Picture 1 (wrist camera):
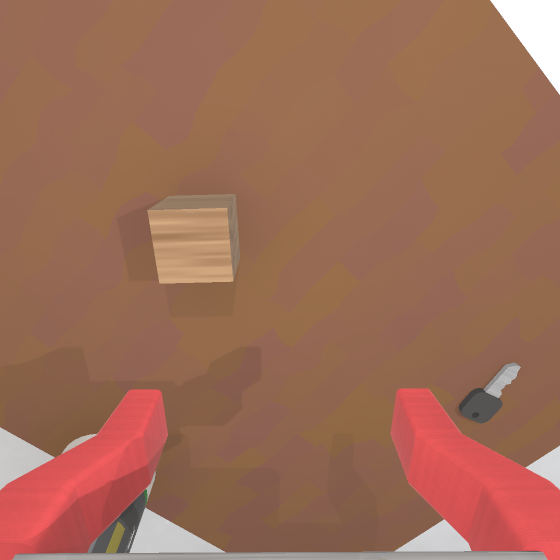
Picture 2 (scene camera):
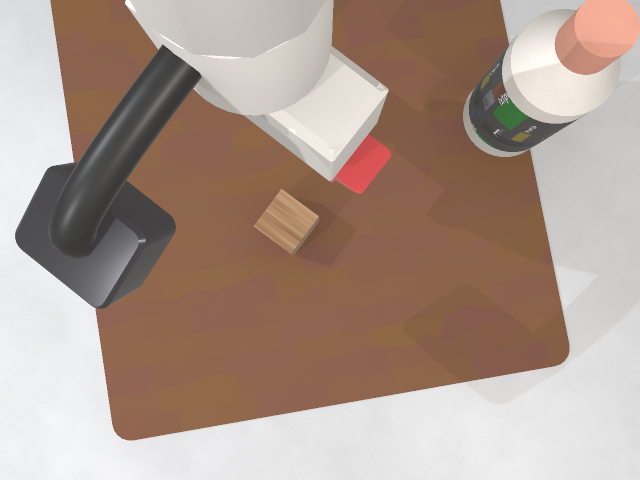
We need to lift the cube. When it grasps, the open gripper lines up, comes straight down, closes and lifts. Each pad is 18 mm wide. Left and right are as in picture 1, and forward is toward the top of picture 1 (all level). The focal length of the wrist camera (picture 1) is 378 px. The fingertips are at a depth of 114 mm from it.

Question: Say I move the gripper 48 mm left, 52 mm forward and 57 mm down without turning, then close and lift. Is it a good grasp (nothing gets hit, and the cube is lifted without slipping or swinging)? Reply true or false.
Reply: true

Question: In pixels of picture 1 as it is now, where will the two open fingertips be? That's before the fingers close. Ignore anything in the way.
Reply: (66, 205) and (244, 204)
